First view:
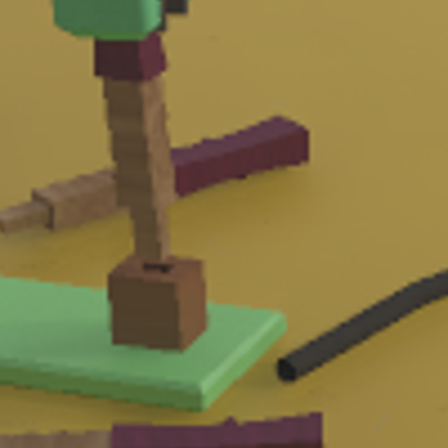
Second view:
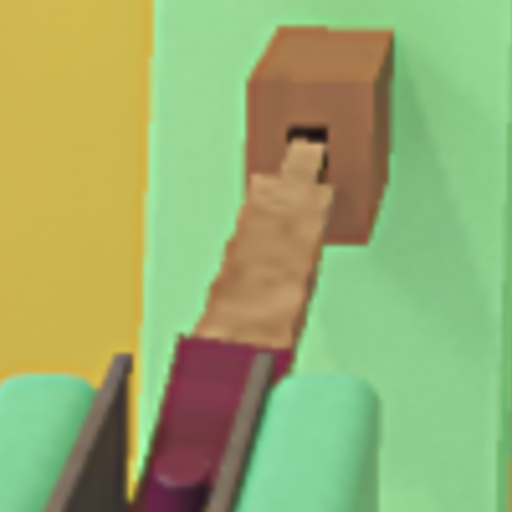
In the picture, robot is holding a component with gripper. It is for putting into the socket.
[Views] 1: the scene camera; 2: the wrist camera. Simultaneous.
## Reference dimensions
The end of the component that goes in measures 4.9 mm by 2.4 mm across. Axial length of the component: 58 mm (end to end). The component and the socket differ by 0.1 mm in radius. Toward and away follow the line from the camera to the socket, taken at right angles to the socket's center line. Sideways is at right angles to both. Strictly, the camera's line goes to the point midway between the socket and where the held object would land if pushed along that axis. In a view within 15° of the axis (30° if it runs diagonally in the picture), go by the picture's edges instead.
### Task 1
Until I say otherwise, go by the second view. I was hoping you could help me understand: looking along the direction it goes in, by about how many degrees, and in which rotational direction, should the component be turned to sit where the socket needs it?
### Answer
8.6° counterclockwise
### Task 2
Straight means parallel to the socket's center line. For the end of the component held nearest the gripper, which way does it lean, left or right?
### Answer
right
